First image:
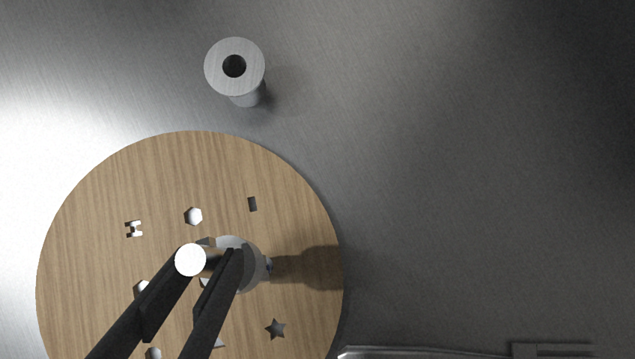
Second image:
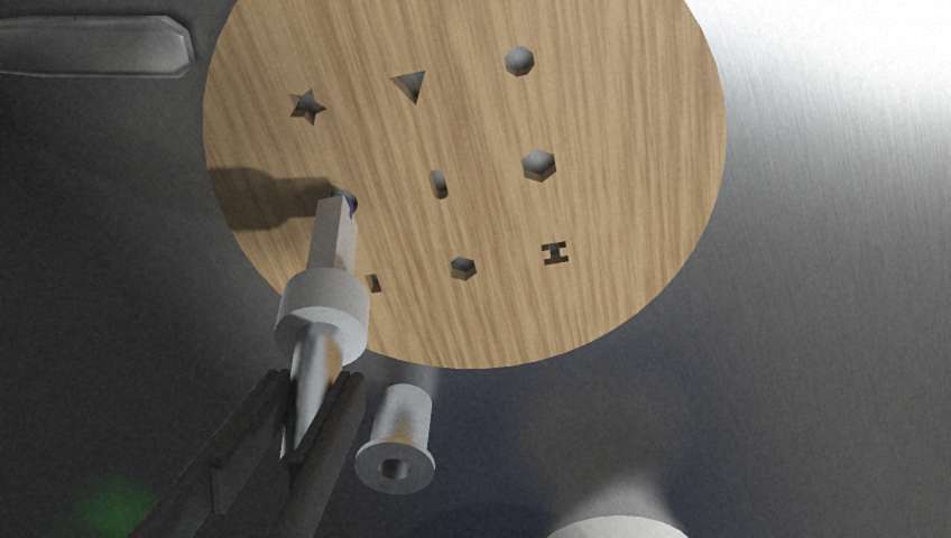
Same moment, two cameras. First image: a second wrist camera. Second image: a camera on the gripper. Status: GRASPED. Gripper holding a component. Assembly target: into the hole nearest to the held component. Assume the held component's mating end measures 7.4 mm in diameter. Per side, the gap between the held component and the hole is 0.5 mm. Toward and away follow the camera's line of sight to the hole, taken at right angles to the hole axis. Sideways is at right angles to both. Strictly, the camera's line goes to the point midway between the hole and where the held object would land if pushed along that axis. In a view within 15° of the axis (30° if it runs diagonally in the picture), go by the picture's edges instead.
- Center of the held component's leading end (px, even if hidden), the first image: (262, 270)
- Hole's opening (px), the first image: (263, 265)
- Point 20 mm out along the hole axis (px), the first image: (257, 269)
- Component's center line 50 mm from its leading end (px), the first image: (226, 264)
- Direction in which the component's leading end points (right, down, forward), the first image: [0.12, 0.23, 0.97]
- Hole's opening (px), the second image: (342, 202)
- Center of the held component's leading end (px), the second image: (339, 202)
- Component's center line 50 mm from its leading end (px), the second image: (321, 338)
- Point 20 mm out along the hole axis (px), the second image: (326, 241)
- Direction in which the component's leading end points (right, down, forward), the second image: [-0.07, -0.66, 0.75]
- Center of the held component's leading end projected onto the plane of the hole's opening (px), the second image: (342, 197)
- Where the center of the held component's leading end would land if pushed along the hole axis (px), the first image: (263, 269)
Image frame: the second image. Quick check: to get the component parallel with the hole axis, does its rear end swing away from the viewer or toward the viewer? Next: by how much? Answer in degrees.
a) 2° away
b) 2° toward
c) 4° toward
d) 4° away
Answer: c
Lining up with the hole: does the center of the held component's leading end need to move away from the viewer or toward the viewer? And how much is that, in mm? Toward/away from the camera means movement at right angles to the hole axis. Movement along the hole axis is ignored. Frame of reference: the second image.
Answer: Away, 1.5 mm
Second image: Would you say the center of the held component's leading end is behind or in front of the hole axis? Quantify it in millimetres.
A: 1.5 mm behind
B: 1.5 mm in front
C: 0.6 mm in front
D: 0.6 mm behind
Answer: B
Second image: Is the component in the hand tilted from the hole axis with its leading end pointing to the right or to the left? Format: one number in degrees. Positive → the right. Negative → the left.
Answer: -8
